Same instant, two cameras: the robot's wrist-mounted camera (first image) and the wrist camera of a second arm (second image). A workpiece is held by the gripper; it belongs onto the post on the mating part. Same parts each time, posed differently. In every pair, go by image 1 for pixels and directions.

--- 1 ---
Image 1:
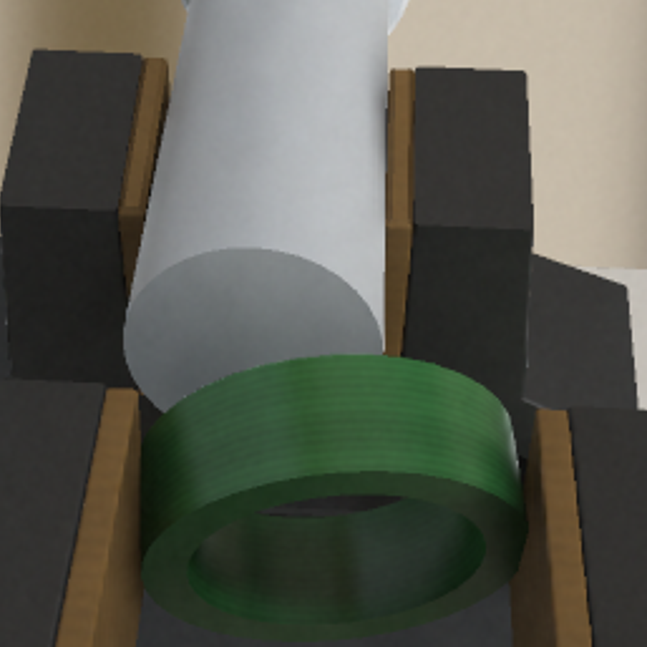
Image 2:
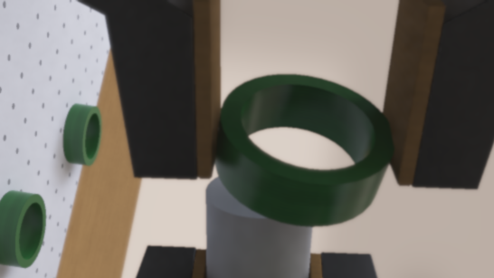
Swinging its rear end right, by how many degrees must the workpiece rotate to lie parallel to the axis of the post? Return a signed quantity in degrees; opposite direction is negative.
-8

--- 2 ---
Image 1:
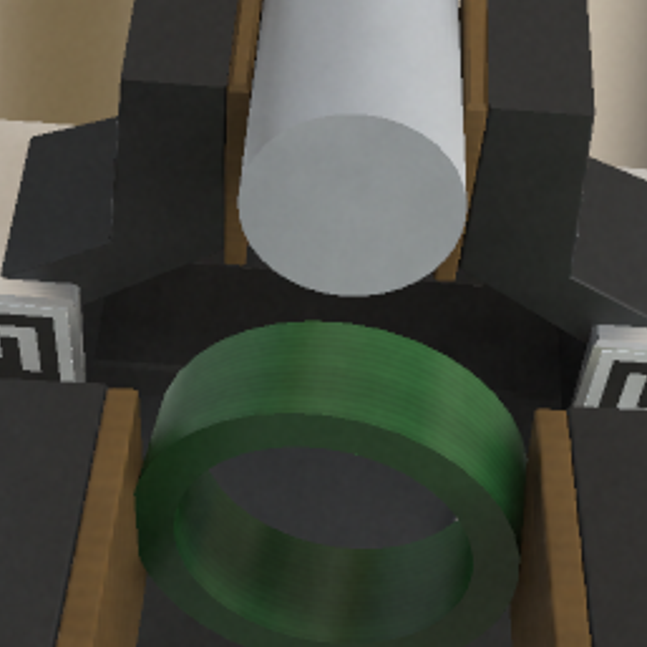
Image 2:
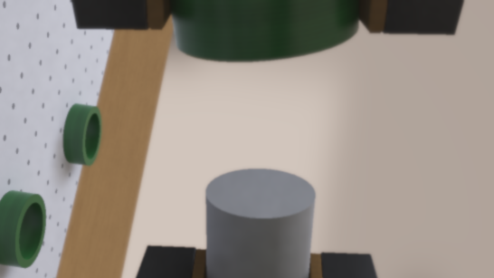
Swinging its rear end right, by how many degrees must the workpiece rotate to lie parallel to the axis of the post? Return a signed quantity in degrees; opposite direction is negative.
6

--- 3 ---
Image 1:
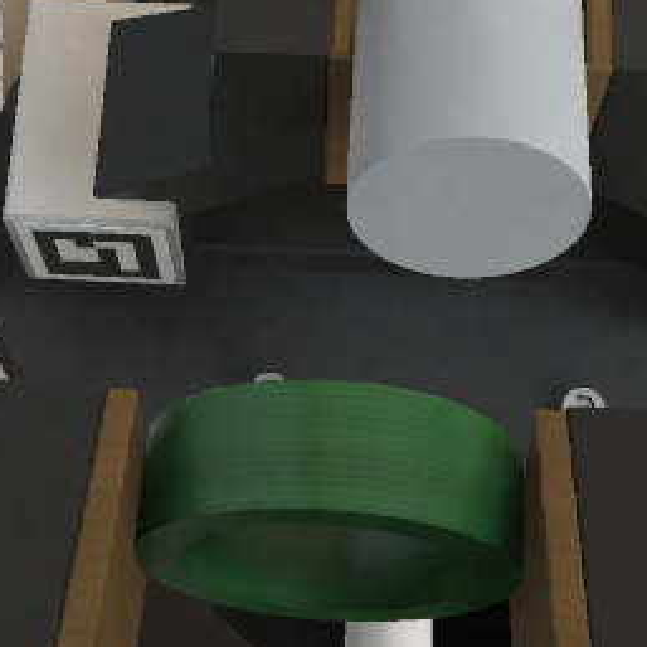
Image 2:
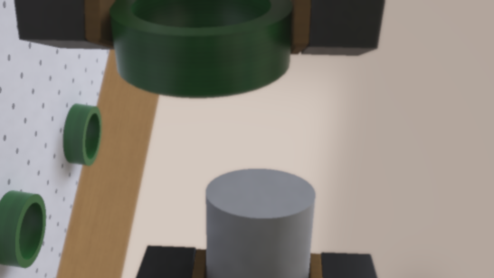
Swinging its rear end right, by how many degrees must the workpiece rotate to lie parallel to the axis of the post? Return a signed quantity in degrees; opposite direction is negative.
1
